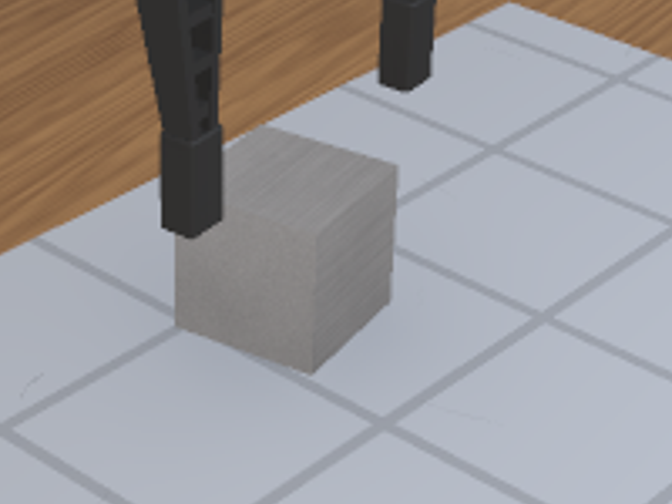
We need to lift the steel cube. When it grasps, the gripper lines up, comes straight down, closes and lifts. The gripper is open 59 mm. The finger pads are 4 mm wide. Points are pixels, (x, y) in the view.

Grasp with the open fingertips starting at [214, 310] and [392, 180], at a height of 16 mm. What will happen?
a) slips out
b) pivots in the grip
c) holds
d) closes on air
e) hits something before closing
c
